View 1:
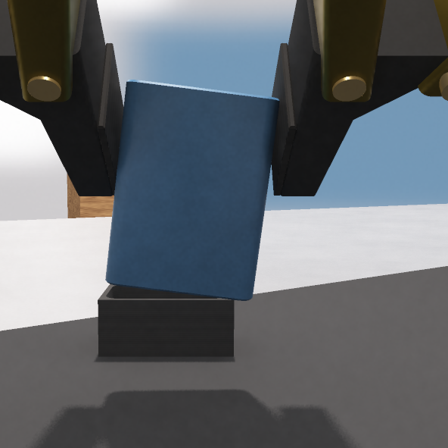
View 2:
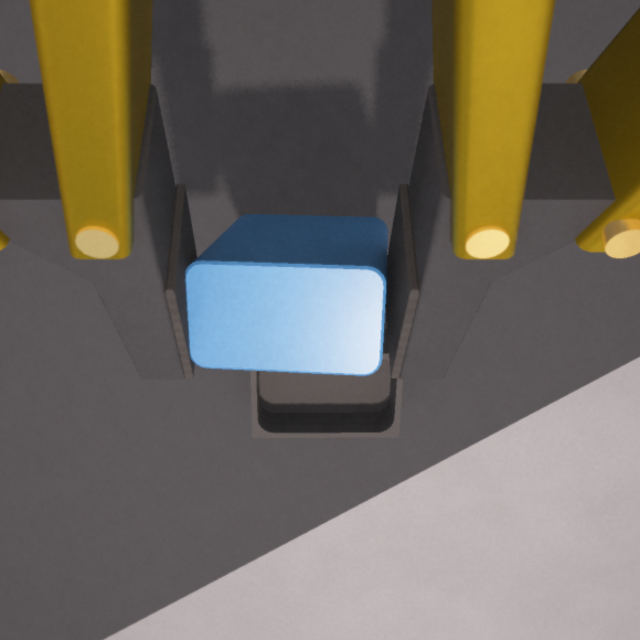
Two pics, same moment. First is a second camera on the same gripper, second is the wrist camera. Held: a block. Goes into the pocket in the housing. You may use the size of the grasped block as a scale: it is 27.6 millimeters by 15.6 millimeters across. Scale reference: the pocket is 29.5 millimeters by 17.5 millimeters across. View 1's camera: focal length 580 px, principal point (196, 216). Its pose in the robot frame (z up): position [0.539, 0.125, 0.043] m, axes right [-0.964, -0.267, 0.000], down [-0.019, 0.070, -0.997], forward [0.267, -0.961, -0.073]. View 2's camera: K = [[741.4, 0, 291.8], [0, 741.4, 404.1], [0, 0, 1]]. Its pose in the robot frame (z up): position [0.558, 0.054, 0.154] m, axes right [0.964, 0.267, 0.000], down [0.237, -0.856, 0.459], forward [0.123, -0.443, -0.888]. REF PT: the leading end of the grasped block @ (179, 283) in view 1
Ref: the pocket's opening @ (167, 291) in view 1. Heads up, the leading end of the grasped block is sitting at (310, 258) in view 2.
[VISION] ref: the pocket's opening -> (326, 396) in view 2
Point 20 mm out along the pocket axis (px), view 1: (167, 211)
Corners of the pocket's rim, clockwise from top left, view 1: (114, 284), (224, 284), (228, 298), (103, 298)
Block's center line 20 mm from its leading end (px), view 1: (192, 181)
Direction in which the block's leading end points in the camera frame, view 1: [-0.12, 0.98, 0.12]
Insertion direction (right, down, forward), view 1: [0.00, 1.00, 0.07]
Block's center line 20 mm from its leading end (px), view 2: (297, 287)
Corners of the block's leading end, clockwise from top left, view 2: (234, 213), (388, 217), (384, 302), (237, 297)
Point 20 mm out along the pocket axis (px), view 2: (330, 444)
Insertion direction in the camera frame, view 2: [0.00, -0.46, 0.89]
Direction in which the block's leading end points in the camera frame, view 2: [0.12, -0.41, 0.90]
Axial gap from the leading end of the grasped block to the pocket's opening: 8 mm
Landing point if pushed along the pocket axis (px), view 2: (309, 246)
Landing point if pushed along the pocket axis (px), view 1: (179, 324)
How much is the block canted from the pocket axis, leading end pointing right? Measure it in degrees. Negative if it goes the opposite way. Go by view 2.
7
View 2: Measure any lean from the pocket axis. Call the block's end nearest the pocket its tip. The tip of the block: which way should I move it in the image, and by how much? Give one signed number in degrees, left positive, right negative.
7°
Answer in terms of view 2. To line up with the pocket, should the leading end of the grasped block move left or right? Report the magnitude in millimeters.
1 mm right
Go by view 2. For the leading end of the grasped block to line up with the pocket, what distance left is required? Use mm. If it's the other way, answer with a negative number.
-1
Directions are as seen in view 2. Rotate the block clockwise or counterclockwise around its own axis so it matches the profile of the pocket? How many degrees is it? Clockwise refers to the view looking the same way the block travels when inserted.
0°
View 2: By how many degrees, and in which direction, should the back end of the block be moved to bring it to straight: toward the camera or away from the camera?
4°, away from the camera
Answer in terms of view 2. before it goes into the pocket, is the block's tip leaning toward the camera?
no
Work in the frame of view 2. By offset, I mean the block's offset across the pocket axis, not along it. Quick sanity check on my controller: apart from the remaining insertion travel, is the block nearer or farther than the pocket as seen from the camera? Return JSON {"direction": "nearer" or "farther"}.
{"direction": "nearer"}
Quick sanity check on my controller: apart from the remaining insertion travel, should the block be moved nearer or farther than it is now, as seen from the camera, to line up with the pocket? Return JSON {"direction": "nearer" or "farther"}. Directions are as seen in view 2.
{"direction": "farther"}
